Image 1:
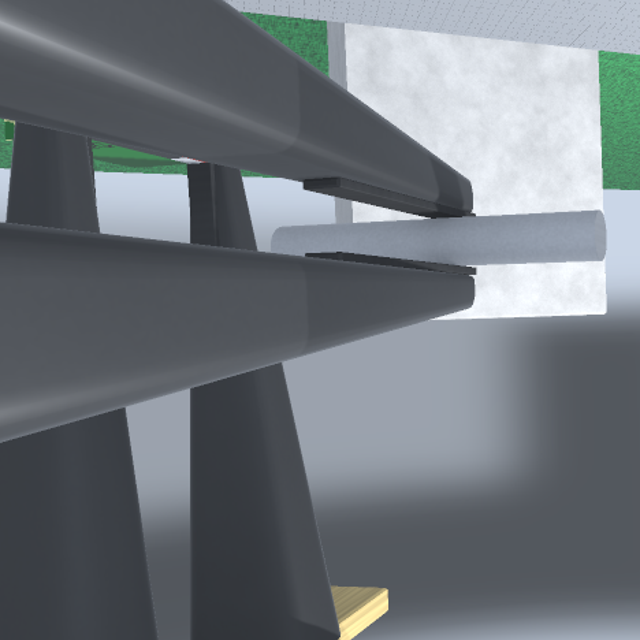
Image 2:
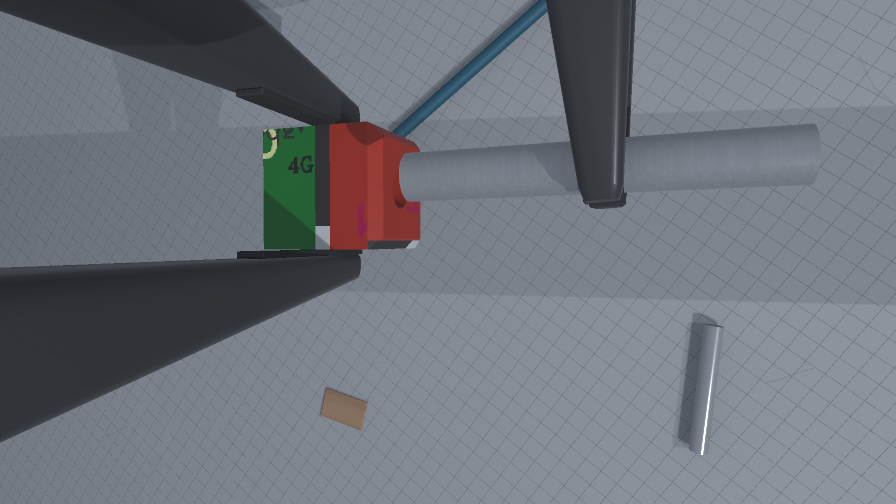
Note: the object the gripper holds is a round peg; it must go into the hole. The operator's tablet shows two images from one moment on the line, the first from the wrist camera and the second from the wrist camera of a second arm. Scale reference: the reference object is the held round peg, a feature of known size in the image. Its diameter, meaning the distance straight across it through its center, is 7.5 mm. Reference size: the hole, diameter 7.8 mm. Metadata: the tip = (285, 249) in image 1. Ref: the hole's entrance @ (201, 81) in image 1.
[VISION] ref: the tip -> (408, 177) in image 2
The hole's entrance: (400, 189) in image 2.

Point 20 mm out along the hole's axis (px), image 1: (307, 70)
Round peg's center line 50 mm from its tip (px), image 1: (576, 236)
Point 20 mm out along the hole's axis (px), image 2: (492, 186)
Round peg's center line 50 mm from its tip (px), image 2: (777, 156)
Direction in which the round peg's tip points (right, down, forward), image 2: [-0.95, 0.01, 0.33]
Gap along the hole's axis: 14.2 mm
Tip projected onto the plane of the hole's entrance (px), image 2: (328, 181)
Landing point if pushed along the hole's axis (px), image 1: (212, 252)

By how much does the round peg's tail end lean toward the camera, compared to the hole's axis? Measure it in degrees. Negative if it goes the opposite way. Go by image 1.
0.7

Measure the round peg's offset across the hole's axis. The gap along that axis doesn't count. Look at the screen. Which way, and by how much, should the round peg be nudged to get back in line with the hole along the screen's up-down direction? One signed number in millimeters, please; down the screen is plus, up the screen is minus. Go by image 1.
-27.8 mm

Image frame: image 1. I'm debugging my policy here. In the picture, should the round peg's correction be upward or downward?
Upward
